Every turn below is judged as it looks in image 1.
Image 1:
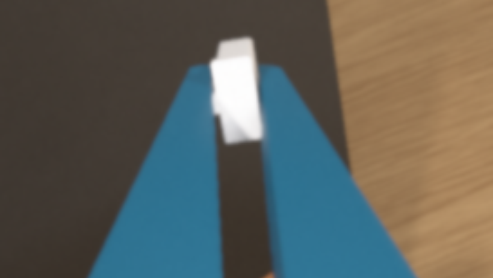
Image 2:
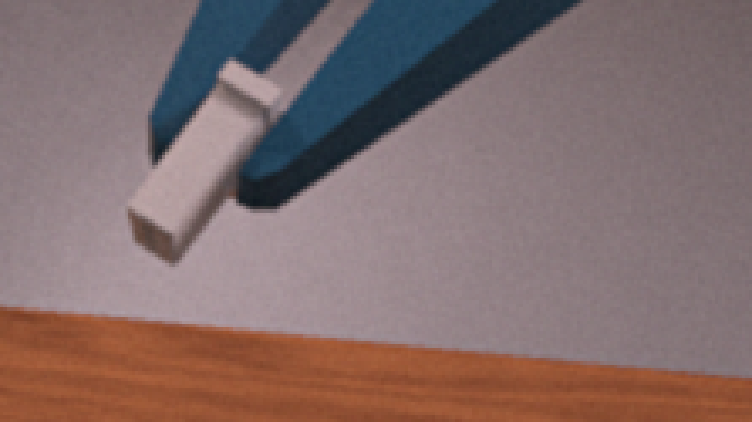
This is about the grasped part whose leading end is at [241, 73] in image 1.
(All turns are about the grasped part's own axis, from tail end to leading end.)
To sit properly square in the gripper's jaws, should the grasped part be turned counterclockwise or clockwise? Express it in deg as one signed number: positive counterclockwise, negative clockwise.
-10.3
